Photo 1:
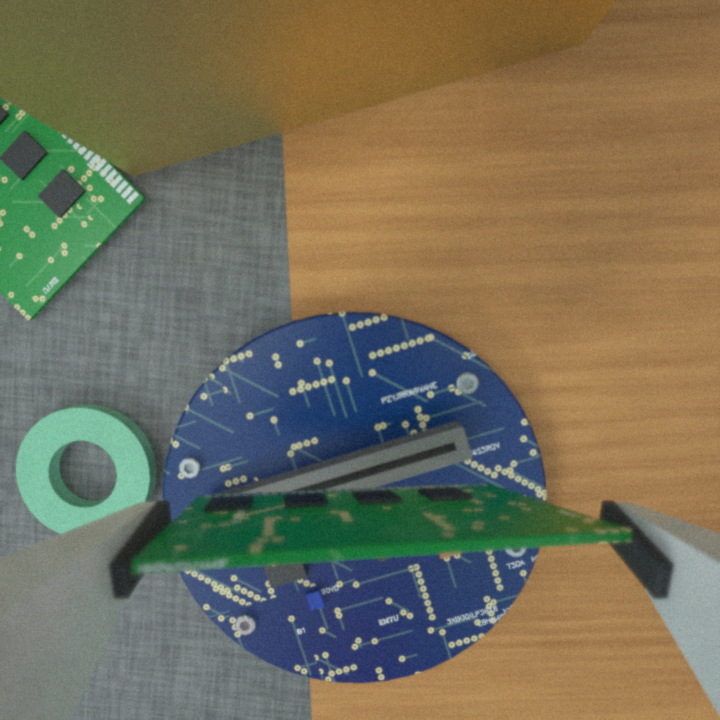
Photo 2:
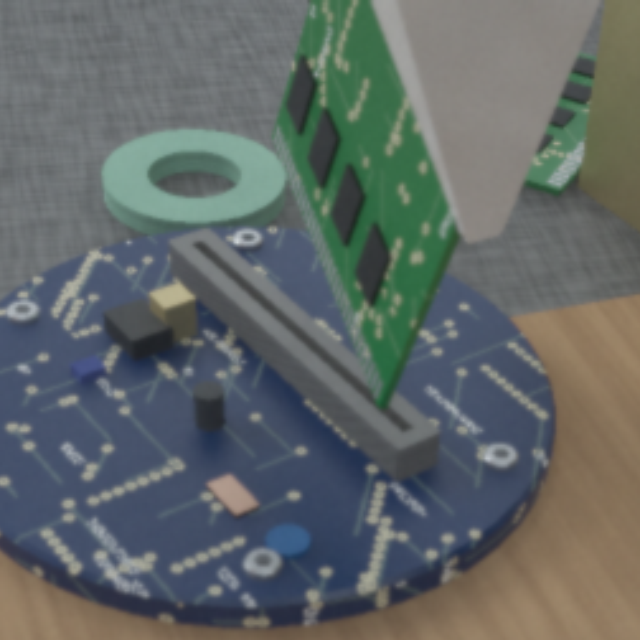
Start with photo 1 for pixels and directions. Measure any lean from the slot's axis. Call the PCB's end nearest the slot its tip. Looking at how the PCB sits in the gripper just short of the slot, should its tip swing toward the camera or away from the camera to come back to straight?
Its tip should swing 14° toward the camera.
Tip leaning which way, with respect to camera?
Away from the camera.
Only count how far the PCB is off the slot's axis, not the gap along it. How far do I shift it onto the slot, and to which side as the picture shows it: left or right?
4.7 mm to the left
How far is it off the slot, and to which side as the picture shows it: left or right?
4.7 mm to the right
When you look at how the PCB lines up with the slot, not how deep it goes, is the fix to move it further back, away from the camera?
Yes
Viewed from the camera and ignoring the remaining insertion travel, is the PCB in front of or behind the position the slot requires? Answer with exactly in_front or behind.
in_front
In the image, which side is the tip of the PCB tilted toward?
Left
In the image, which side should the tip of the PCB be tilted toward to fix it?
Right
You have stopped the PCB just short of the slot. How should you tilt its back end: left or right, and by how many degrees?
Left, 8°
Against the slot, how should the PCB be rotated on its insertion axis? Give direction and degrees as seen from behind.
Anticlockwise 17°
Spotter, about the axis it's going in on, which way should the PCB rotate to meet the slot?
Counterclockwise
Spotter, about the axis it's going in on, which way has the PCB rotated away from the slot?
Clockwise
